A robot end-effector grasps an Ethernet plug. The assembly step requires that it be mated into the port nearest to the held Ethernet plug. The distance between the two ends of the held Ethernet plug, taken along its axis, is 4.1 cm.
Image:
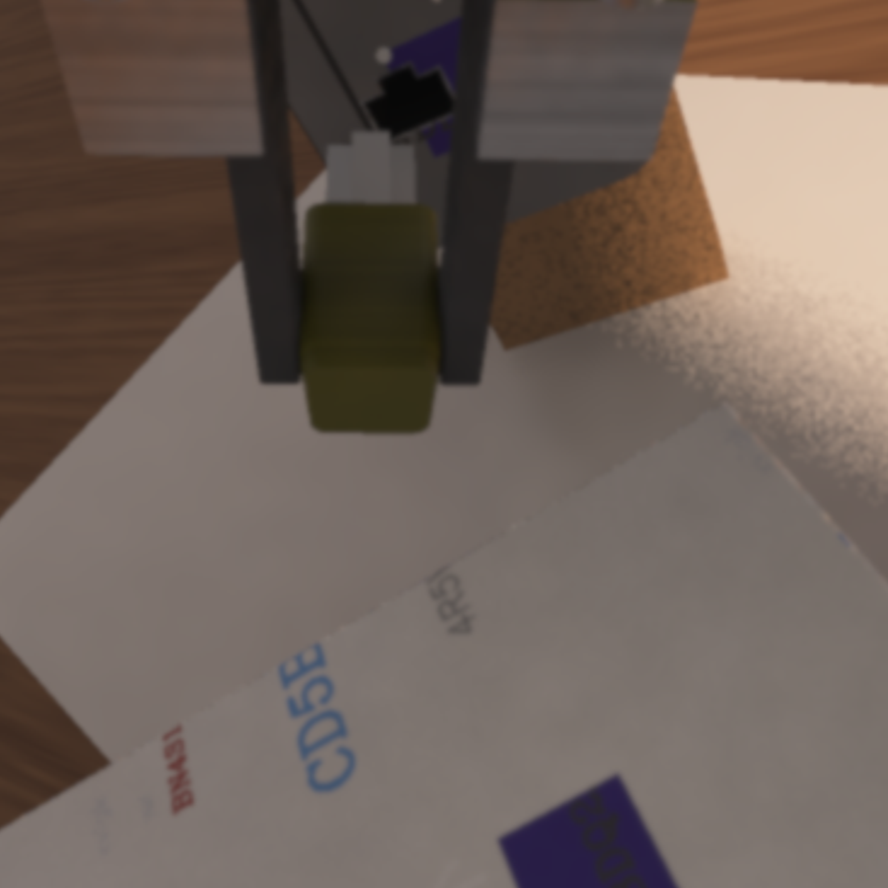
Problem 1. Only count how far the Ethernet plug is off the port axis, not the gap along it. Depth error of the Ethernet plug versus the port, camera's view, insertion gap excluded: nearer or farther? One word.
farther

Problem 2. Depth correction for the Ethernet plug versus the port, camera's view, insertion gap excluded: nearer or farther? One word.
nearer

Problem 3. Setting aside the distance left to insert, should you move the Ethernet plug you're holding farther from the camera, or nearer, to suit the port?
Nearer

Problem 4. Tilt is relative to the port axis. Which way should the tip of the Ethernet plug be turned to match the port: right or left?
Right

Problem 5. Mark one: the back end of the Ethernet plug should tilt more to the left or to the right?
left

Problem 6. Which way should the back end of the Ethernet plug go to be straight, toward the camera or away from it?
Toward the camera, by 7°.

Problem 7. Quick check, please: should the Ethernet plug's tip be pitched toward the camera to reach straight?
No

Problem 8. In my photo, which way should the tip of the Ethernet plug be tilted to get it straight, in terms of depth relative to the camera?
Away from the camera

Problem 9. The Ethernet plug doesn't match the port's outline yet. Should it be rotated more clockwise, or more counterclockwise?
It should be rotated more counterclockwise.

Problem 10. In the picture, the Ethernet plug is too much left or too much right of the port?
Too much left

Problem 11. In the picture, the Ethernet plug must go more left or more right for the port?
More right
